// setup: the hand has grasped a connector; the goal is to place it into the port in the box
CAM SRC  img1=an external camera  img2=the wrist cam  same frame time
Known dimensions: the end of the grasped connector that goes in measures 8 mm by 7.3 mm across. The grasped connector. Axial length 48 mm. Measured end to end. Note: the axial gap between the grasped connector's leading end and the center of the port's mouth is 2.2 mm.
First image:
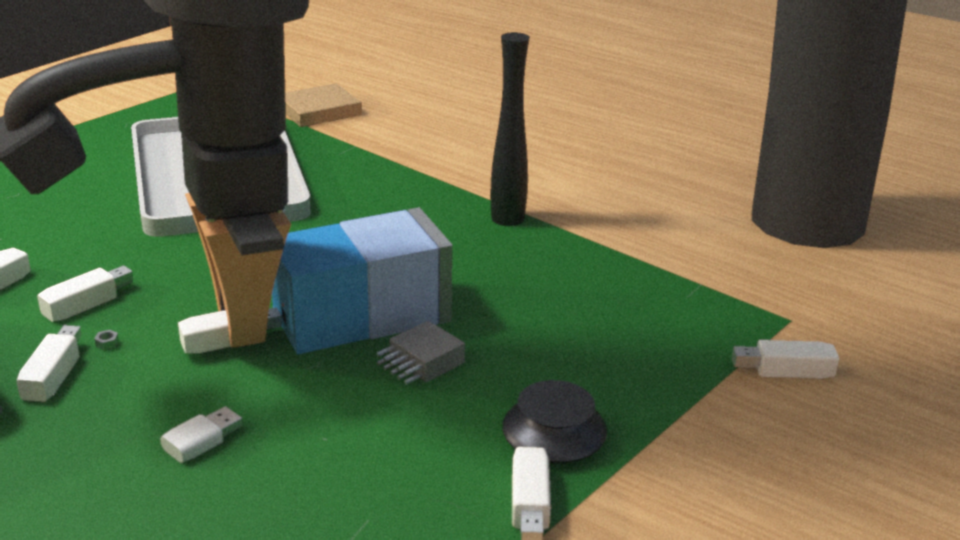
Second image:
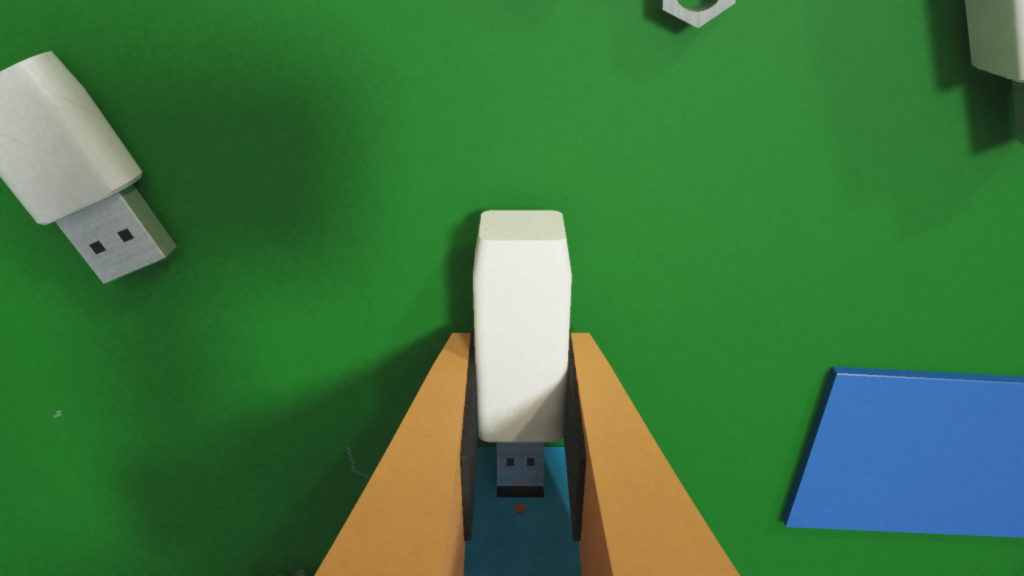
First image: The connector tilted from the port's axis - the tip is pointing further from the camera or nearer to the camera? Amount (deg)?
0 degrees
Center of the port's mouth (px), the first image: (284, 316)
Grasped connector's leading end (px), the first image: (279, 317)
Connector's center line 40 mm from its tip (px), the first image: (198, 334)
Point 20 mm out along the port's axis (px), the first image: (243, 324)
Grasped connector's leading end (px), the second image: (520, 472)
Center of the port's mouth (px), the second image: (520, 482)
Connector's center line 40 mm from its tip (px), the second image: (521, 271)
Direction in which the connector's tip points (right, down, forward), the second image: [0.00, 0.88, 0.47]
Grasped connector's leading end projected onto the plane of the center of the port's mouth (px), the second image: (519, 482)
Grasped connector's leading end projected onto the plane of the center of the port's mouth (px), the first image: (284, 316)
